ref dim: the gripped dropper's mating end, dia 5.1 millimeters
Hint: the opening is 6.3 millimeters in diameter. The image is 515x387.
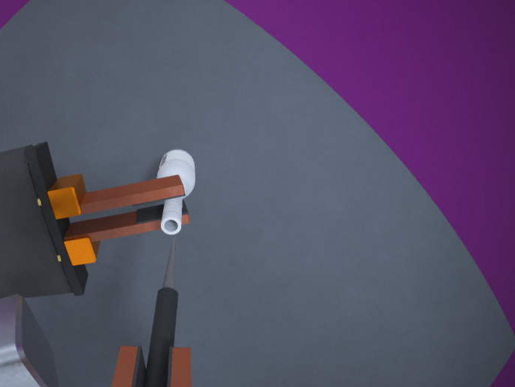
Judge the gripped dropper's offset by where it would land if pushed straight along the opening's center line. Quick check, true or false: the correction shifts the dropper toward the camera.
True
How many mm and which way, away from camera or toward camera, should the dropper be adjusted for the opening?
4.8 mm toward the camera.
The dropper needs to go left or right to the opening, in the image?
Left
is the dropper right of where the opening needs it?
yes
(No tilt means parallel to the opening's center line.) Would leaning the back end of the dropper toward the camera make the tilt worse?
No
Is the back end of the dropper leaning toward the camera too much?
No
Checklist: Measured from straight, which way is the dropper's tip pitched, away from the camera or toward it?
The tip is pitched 11° toward the camera.
